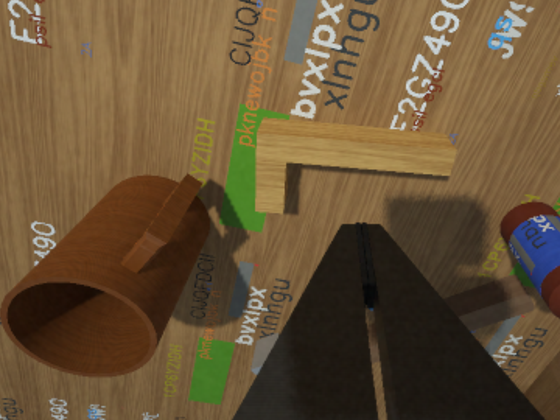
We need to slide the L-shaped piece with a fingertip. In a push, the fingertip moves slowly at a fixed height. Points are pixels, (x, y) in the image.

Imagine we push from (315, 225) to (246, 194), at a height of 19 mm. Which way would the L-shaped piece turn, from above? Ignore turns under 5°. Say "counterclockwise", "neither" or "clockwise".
clockwise
